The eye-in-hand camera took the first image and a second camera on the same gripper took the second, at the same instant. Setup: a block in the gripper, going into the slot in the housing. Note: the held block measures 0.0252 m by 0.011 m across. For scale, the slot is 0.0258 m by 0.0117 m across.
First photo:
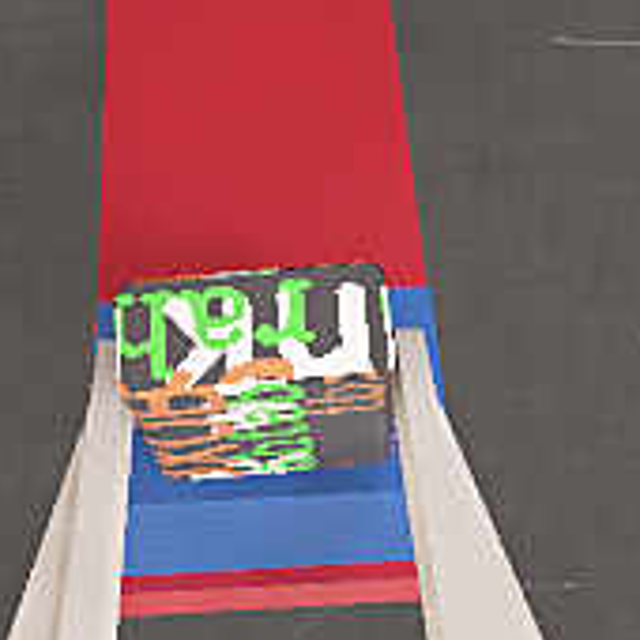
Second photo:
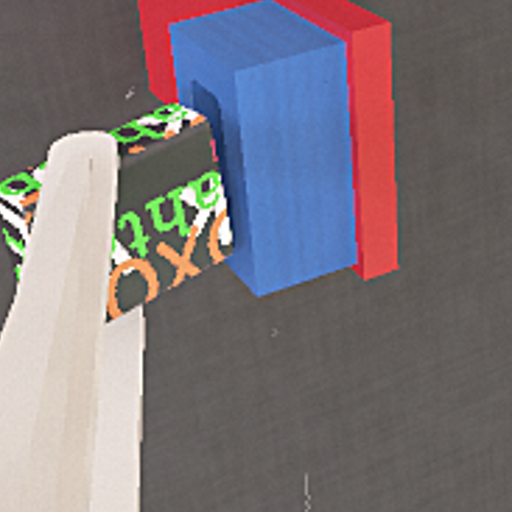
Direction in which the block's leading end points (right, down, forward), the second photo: [0.80, -0.41, 0.43]
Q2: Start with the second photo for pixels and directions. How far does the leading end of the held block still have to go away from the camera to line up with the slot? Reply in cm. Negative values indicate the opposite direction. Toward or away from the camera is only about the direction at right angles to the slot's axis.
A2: 0.6
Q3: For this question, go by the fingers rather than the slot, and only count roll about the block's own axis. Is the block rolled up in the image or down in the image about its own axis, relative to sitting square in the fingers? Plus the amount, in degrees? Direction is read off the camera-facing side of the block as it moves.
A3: Up, 2°
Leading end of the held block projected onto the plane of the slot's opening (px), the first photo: (275, 440)
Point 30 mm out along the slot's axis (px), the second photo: (38, 210)
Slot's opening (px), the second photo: (212, 159)
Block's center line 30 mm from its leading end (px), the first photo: (254, 336)
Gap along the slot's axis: 0.4 cm
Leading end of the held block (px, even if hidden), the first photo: (275, 422)
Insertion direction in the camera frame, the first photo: [0.00, 0.68, 0.74]
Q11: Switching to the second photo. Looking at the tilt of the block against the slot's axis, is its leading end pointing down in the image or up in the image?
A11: Up
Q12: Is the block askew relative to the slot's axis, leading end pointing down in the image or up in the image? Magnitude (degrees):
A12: Up, 9°
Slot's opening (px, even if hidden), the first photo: (269, 391)
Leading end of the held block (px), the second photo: (203, 178)
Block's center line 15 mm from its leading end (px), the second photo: (125, 218)
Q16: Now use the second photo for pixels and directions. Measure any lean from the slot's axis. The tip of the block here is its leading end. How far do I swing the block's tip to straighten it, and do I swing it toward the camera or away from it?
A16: 9°, toward the camera
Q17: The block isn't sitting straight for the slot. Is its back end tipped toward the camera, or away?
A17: Toward
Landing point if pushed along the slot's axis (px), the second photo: (228, 171)
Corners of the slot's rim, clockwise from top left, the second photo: (190, 76), (219, 99), (235, 242), (206, 213)
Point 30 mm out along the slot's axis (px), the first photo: (265, 243)
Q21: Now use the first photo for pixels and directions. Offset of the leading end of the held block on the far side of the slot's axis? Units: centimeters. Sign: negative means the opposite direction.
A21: -0.6
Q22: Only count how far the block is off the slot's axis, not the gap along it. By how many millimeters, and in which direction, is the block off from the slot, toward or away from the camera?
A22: 6 mm toward the camera
